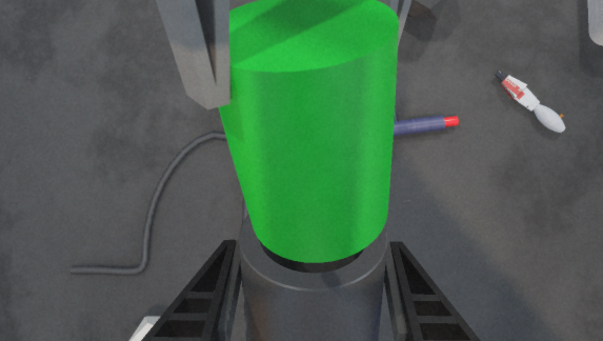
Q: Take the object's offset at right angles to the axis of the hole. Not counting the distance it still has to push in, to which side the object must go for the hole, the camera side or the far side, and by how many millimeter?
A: To the far side, 28.0 mm.

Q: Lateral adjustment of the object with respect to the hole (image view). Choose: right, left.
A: Left

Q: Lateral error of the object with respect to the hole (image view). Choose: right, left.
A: Right

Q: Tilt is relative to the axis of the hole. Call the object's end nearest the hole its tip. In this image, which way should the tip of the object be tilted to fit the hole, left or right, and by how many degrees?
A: Left, 5 degrees

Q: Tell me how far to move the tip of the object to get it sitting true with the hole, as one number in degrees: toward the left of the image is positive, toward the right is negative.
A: 5°

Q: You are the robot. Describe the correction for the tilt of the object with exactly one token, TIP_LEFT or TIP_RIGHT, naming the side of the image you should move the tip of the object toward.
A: TIP_LEFT

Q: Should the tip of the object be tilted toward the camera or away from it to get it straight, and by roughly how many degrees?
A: Toward the camera, 5°
